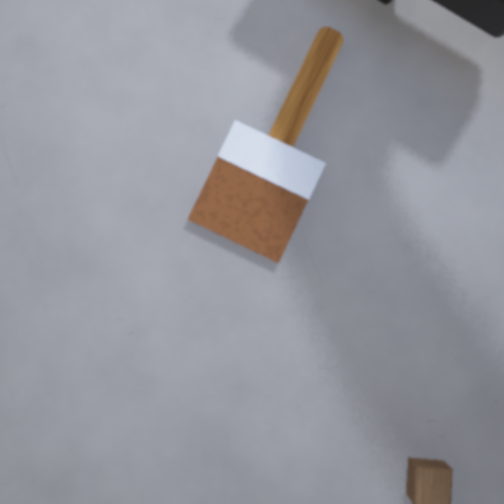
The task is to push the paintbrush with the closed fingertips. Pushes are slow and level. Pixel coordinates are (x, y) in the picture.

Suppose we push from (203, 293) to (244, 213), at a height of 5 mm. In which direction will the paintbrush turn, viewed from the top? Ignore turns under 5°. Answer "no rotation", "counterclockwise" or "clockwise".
no rotation
